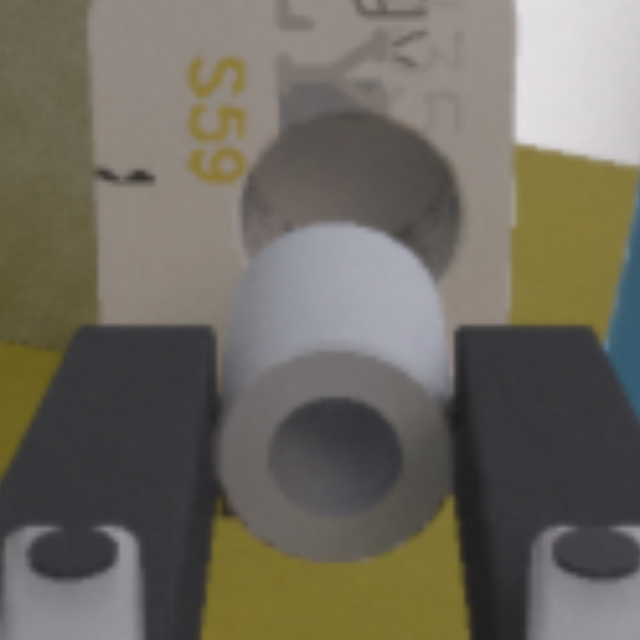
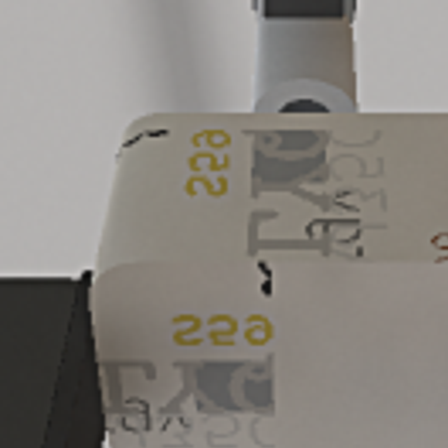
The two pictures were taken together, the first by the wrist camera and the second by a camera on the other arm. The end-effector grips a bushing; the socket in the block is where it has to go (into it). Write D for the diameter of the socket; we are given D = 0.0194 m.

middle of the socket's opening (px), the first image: (350, 222)
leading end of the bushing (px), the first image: (335, 324)
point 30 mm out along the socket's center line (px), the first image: (353, 367)
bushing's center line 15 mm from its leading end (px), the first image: (335, 410)
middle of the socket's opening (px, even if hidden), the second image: (304, 239)
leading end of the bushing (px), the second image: (304, 121)
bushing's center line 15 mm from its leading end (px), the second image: (304, 60)
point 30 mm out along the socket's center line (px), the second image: (305, 96)
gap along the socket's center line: 22 mm
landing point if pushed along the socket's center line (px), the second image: (303, 232)
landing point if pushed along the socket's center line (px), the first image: (335, 221)

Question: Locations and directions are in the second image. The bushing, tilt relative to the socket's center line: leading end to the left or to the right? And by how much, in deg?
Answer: 0°

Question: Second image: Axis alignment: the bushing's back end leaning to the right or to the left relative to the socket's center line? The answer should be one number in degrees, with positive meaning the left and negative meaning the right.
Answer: 0
